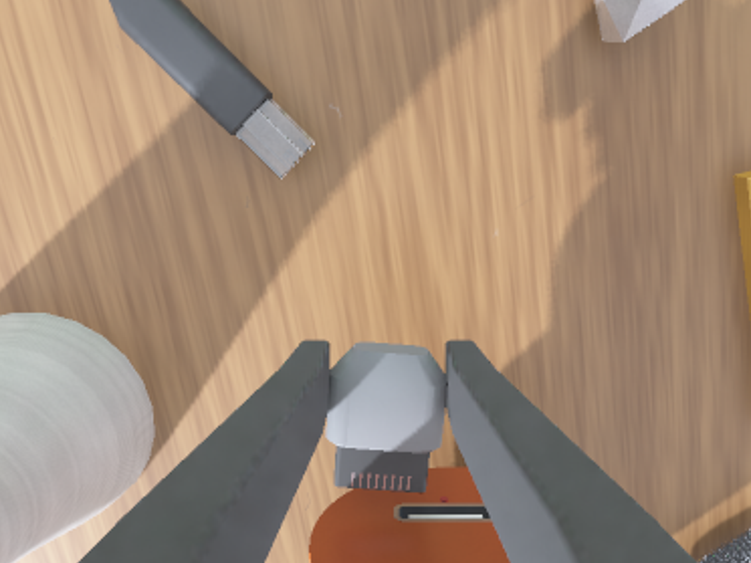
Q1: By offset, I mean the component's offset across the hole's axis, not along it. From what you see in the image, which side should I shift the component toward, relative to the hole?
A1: The right
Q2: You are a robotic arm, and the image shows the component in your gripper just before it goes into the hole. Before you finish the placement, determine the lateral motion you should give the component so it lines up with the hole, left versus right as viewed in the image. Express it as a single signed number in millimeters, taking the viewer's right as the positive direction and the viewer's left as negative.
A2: +14.8 mm
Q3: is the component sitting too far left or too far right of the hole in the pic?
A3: too far left
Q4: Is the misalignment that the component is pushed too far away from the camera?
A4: Yes
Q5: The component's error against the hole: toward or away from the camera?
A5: Away
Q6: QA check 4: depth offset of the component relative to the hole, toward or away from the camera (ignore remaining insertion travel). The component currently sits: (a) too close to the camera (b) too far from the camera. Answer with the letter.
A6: b
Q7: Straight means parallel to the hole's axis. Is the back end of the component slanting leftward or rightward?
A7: It slants rightward.
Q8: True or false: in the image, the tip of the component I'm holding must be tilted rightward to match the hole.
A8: True
